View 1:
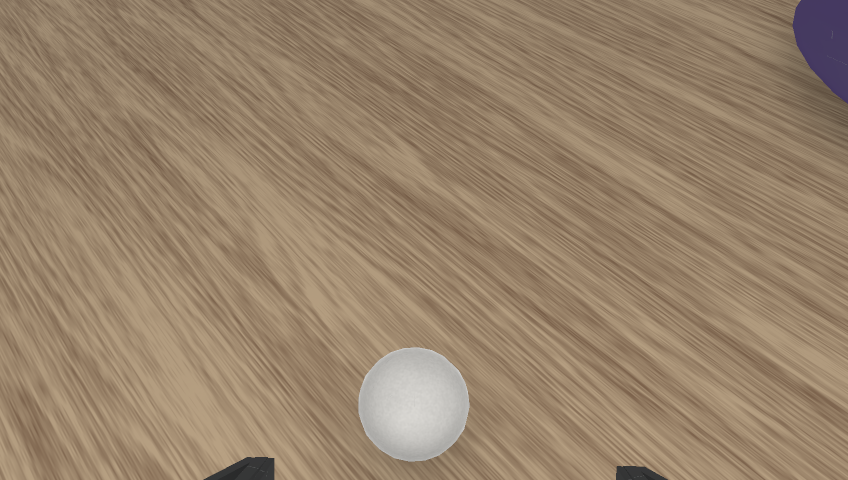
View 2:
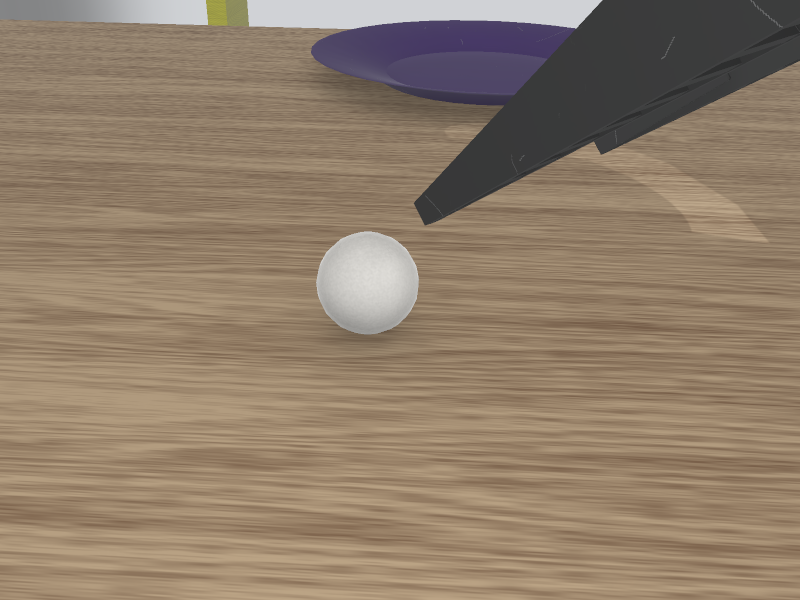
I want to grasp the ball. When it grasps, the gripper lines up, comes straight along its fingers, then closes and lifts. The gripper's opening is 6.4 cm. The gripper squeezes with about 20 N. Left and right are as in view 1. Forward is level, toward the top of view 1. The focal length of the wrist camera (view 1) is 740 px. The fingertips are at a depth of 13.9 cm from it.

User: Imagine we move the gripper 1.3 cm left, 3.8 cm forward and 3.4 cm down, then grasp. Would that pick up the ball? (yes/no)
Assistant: no
